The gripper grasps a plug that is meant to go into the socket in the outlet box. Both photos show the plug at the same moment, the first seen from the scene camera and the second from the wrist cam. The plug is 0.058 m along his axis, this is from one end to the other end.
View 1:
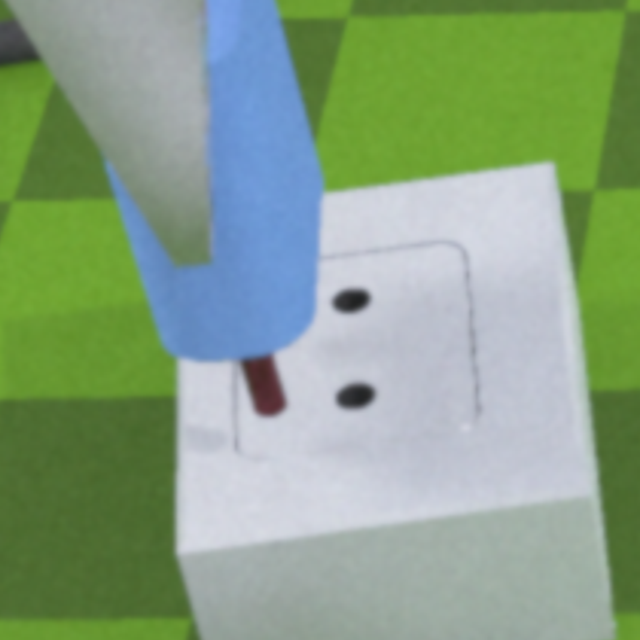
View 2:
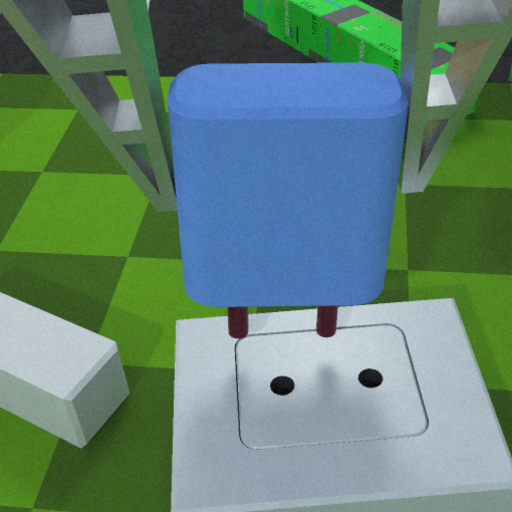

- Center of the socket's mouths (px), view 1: (353, 347)
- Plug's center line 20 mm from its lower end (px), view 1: (237, 235)
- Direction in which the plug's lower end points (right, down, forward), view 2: [0.00, 0.77, 0.64]
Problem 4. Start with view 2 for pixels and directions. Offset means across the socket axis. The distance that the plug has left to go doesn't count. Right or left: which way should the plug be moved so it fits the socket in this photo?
right
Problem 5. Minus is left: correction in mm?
9.4 mm
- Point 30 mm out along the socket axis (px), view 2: (328, 280)
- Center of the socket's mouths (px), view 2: (326, 381)
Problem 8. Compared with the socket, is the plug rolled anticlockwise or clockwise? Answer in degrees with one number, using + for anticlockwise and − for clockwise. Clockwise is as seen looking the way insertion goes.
-3
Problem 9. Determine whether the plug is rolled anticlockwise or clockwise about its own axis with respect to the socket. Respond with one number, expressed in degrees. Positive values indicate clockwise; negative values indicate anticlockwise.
3
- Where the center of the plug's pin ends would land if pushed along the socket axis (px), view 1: (284, 401)
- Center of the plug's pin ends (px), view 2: (282, 332)
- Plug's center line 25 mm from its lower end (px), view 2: (284, 241)
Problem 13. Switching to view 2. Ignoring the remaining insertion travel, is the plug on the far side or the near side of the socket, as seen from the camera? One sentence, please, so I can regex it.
It is on the far side.
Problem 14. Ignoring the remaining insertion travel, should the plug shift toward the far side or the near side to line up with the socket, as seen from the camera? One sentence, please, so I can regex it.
It should shift toward the near side.
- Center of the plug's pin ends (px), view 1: (274, 361)
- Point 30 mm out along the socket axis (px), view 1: (312, 165)
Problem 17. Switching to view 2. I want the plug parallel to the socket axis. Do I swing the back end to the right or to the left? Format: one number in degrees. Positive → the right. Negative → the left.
-2
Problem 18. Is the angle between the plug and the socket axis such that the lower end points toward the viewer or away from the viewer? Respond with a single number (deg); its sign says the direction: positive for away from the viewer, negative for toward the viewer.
-3
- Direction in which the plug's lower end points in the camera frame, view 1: [0.11, 0.73, 0.67]
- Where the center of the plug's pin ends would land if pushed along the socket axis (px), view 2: (283, 353)
